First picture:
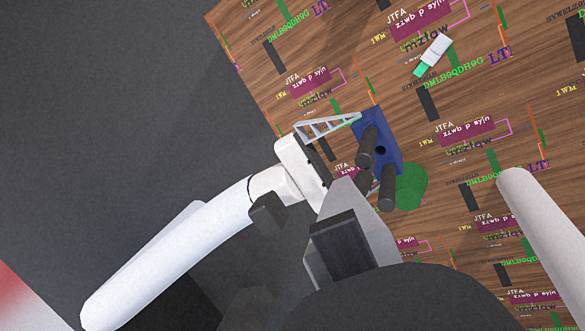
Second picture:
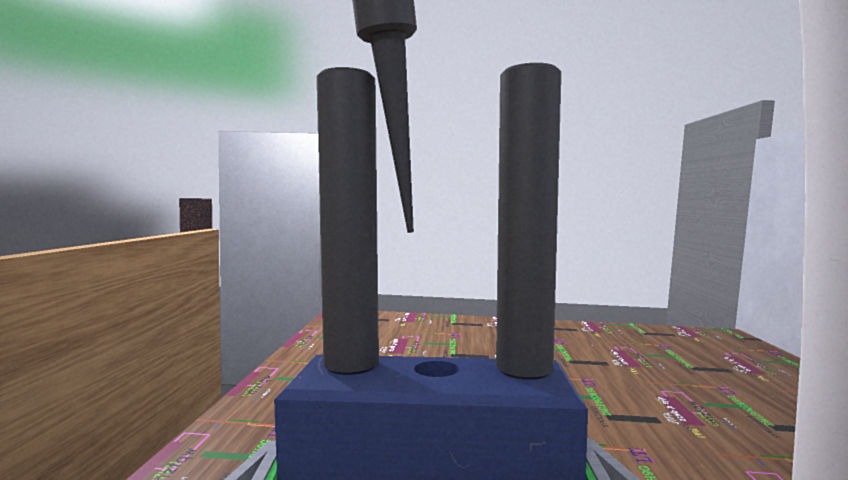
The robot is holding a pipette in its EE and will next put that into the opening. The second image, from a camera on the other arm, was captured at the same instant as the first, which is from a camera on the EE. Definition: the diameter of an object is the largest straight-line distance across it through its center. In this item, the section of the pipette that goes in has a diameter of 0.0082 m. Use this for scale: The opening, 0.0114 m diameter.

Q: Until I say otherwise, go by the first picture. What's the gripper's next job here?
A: Swing the pipette's back end 7° right and 2° away from the camera, pivoting on its tip. Shift the pipette 2 mm right and 6 mm away from the camera. Then guide it straight in.
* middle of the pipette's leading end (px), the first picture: [376, 158]
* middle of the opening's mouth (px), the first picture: [380, 150]
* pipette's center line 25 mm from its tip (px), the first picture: [370, 168]
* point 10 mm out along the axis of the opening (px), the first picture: [379, 154]
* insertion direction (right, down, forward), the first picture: [0.32, -0.42, 0.85]
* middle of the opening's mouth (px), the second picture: [436, 368]
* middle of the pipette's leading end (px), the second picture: [410, 232]
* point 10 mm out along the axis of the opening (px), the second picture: [436, 329]
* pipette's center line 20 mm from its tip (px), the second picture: [400, 149]
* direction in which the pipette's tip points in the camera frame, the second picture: [0.11, 0.98, 0.18]
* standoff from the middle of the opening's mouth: 34 mm
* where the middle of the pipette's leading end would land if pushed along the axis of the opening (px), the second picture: [411, 366]
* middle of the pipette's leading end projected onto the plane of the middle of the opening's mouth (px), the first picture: [378, 144]
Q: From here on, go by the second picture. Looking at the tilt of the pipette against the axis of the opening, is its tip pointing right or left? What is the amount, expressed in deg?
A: 6° right
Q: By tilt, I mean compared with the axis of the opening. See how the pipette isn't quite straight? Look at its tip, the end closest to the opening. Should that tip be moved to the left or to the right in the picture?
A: Left
